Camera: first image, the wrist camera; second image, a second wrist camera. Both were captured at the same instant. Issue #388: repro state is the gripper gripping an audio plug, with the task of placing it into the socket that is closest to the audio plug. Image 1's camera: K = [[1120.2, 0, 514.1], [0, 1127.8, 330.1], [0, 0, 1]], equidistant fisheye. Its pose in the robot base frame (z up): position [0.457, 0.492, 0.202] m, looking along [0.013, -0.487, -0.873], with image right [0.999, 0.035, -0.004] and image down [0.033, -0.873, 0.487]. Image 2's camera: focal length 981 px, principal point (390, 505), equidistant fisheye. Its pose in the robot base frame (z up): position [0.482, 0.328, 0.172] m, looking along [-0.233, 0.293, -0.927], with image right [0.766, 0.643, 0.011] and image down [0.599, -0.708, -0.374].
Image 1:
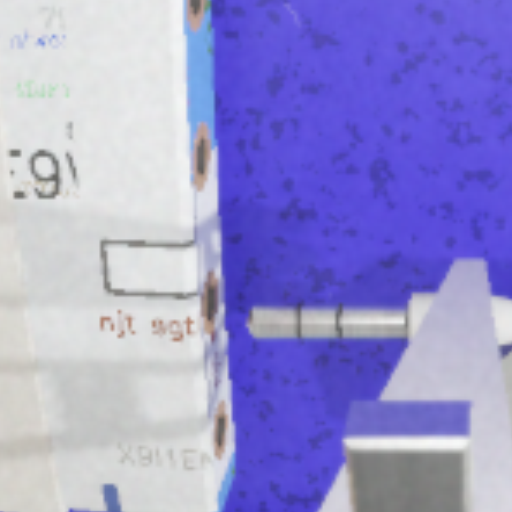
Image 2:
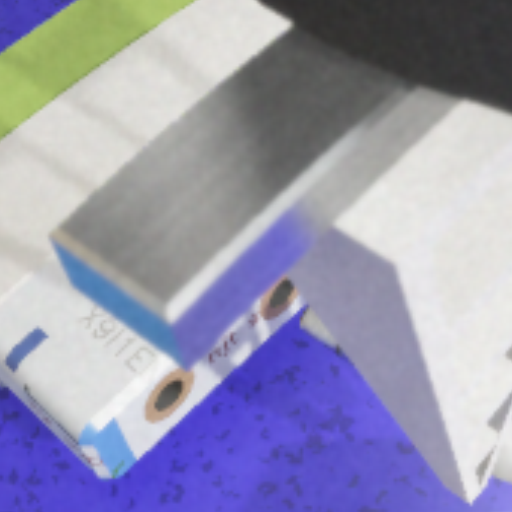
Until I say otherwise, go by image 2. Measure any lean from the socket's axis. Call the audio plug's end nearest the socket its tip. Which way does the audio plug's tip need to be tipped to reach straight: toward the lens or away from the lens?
Away from the lens, by 2°.
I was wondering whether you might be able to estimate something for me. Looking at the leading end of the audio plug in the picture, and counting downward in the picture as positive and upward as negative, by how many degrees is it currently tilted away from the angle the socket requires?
+3°
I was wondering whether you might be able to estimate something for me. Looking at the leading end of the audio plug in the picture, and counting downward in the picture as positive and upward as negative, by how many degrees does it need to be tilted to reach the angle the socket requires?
-3°
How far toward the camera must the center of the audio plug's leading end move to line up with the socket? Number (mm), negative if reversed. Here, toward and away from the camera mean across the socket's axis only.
-3.7
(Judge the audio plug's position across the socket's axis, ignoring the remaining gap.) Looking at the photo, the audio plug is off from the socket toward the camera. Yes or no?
Yes
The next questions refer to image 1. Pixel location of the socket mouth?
(210, 302)
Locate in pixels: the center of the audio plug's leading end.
(250, 321)
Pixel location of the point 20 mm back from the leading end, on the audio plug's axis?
(357, 321)
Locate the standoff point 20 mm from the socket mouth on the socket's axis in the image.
(314, 308)
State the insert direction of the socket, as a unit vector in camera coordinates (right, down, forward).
[-1.00, -0.06, -0.03]
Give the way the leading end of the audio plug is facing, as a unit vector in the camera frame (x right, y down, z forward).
[-1.00, 0.00, 0.00]
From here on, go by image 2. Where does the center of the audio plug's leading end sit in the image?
(308, 313)
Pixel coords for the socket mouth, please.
(282, 292)
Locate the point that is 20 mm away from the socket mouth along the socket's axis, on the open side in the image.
(362, 353)
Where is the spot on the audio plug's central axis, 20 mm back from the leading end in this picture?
(396, 374)
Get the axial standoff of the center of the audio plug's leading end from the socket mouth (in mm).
8.5 mm
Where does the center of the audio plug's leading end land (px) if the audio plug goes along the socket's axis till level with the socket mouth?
(274, 287)
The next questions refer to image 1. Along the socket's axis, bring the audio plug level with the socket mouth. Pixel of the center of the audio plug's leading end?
(206, 318)
